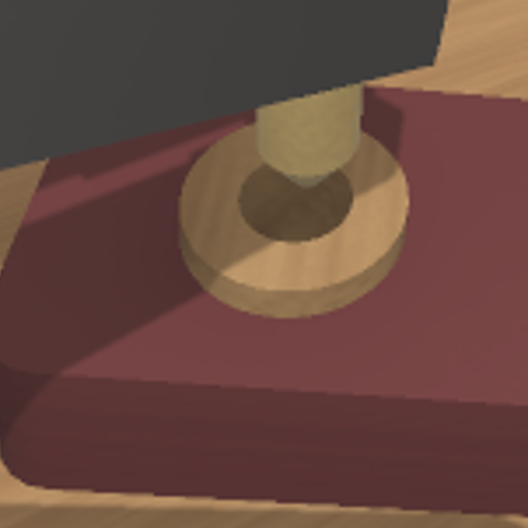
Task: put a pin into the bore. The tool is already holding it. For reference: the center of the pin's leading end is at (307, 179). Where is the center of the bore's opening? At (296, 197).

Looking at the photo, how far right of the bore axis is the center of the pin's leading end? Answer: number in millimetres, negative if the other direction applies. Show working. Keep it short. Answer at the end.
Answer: Bottom at (307, 179), bore at (296, 197)
Gap along the axis ≈ 2.2 mm
Pushed straight in, it lands at (306, 198)
Its miss has a component of 9.9 px right
Scale that way ≈ 12.81 px/mm
Offset = 9.9 / 12.81 = 0.8 mm
=> 0.8
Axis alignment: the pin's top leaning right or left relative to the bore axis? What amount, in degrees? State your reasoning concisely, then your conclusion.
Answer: Bottom at (307, 179)
10 mm back along its center line: (310, 86)
If it were straight, that would be at (312, 85)
The difference has a component of 2.8 px left
At about 13.68 px/mm, that's 2.8 / 13.68 = 0.2 mm
Its top leans asin(0.2 / 10) = 1° that way, so its bottom points right
=> left, 1°
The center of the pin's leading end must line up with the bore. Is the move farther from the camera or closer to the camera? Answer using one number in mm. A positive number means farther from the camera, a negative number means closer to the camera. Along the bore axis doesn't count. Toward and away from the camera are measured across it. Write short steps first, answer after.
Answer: Bottom at (307, 179), bore at (296, 197)
Gap along the axis ≈ 2.2 mm
Pushed straight in, it lands at (306, 198)
Its miss has a component of 1.3 px closer to the camera
Scale that way ≈ 9.8 px/mm
Offset = 1.3 / 9.8 = 0.1 mm
=> 0.1
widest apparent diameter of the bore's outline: 114 px
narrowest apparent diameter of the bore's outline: 87 px
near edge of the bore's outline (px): (293, 242)
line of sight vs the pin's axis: 42°
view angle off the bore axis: 42°
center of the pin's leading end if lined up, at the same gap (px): (297, 177)
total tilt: 1°
